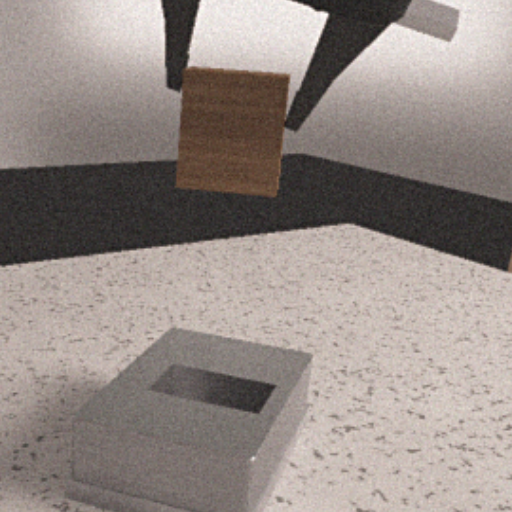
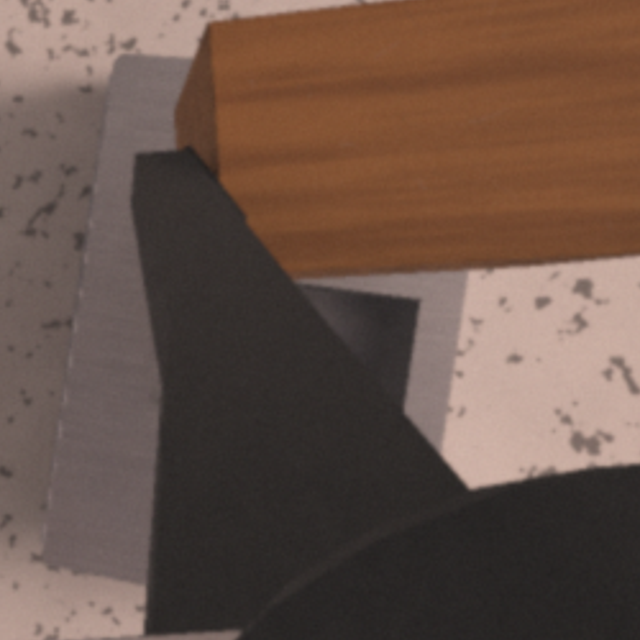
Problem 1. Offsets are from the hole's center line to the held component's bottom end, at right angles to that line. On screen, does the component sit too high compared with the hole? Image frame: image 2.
Yes
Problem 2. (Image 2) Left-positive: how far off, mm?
5 mm
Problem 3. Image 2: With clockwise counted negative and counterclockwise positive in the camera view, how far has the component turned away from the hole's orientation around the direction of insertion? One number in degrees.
+11.5°
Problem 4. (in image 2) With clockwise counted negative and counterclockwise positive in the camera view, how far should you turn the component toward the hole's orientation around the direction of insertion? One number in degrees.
-11.5°
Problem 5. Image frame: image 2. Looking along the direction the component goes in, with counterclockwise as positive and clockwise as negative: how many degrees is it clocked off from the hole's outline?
11.5°
